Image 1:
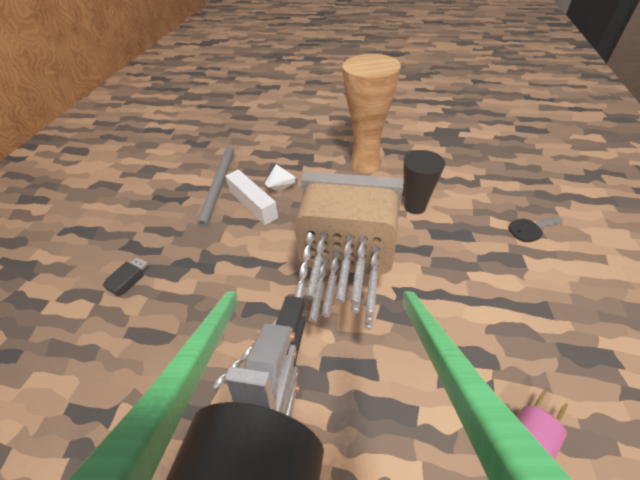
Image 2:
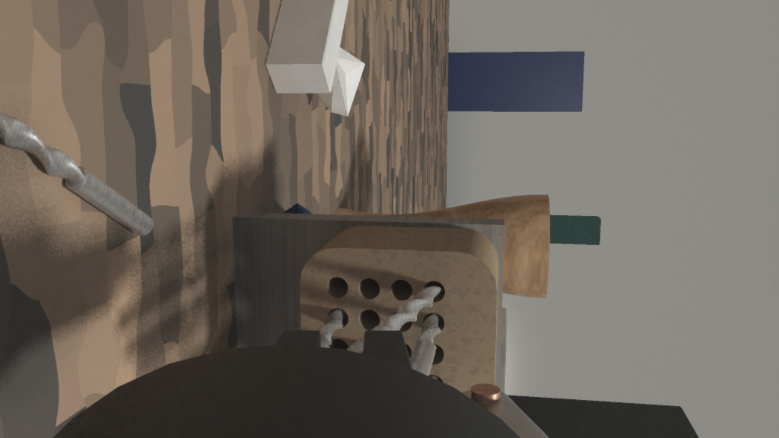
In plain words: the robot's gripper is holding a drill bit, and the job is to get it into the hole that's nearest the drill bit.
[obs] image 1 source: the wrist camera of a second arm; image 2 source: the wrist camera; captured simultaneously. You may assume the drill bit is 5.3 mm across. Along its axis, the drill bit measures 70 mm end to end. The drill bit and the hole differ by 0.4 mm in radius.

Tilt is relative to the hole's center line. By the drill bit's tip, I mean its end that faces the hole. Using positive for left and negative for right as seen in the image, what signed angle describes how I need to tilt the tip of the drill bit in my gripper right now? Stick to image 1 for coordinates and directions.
-3°
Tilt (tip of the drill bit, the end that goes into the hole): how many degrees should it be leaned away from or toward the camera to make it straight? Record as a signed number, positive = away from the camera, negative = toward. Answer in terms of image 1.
11°
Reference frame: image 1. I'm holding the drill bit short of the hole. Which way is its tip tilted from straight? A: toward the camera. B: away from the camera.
A
